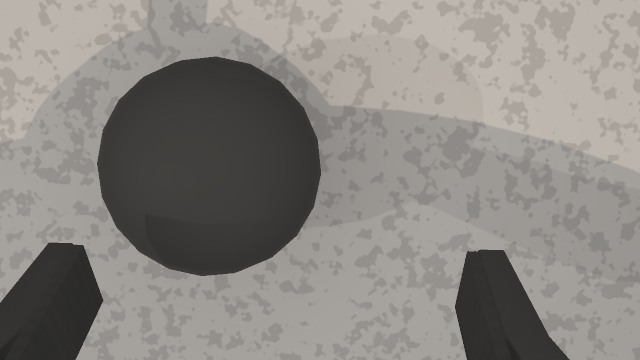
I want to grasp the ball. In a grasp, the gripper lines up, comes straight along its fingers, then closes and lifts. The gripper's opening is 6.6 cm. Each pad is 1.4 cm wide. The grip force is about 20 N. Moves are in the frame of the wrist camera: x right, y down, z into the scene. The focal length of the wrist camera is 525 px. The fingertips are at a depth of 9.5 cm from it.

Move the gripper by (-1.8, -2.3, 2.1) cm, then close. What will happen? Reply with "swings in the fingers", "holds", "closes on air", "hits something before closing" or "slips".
holds

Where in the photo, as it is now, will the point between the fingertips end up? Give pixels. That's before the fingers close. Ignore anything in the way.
(204, 155)
